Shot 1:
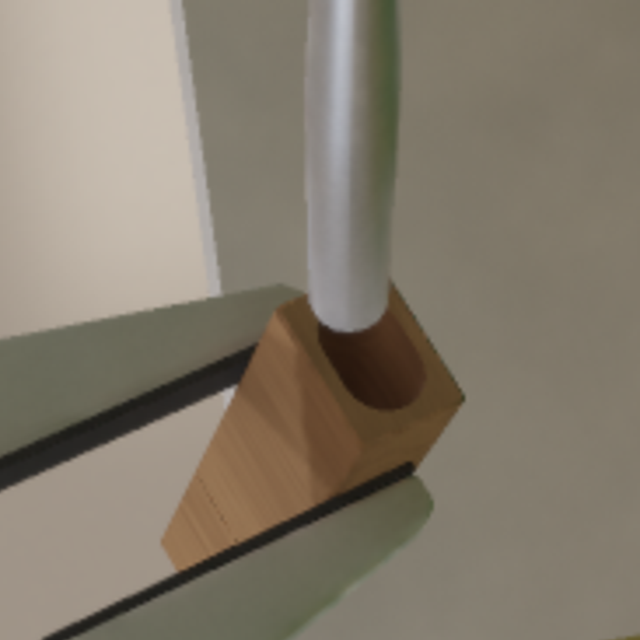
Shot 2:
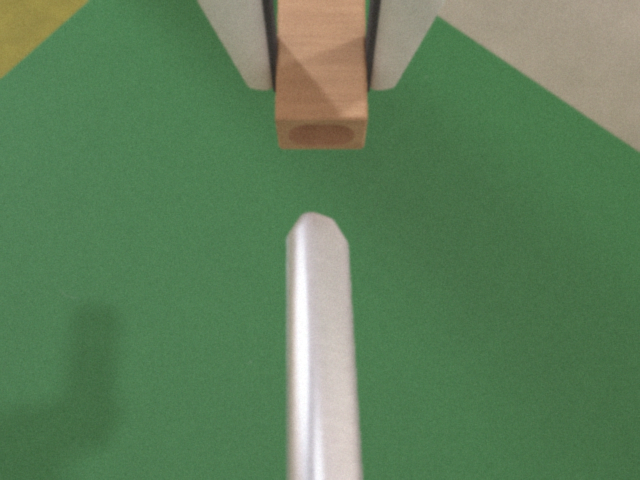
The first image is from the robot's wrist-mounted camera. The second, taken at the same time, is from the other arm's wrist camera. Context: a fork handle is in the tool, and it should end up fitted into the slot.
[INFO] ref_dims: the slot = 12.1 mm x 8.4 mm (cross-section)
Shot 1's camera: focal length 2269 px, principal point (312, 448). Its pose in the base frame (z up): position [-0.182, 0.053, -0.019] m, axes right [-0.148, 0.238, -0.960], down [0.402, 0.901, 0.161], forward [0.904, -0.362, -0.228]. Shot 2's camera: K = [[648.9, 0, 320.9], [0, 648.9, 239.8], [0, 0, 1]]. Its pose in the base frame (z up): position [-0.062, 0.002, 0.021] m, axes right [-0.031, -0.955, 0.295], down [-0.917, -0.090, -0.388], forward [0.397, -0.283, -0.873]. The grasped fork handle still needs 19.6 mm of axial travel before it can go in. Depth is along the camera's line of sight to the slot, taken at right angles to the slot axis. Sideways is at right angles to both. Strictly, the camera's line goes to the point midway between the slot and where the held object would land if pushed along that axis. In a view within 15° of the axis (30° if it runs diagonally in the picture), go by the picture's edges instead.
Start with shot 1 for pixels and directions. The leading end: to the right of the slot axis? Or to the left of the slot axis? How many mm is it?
Left, 4.3 mm
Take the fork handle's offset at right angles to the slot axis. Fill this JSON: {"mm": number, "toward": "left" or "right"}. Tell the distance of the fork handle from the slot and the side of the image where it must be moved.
{"mm": 4.3, "toward": "right"}
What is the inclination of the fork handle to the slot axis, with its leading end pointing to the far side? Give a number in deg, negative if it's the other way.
13
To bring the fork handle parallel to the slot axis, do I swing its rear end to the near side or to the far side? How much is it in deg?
Far side, 13°
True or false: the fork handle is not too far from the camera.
True
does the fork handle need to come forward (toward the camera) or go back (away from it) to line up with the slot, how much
back, 8.2 mm
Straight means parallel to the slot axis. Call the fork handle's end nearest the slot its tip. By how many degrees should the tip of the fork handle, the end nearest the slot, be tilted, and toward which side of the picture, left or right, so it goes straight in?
10° to the left
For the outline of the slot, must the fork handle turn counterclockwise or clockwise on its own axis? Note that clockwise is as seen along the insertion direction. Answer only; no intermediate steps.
Counterclockwise
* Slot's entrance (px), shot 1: (371, 353)
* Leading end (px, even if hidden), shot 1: (349, 292)
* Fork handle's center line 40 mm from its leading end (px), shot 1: (353, 58)
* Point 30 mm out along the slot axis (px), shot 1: (473, 183)
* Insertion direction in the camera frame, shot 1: [-0.25, 0.42, 0.87]
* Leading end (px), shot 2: (316, 221)
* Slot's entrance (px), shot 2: (321, 135)
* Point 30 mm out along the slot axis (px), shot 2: (321, 299)
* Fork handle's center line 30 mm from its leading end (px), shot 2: (322, 408)
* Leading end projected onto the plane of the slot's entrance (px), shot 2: (317, 109)
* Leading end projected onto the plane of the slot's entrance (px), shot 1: (292, 396)
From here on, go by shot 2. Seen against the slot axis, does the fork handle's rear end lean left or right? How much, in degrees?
Right, 2°
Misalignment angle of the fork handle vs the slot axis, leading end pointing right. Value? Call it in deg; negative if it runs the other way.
-2
